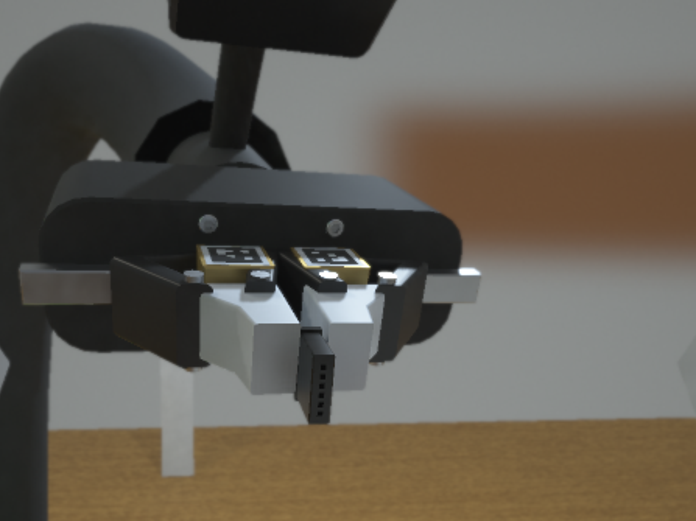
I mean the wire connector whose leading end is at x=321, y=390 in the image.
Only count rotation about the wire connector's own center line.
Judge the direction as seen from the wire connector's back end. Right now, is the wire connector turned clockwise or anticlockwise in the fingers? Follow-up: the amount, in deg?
0 deg
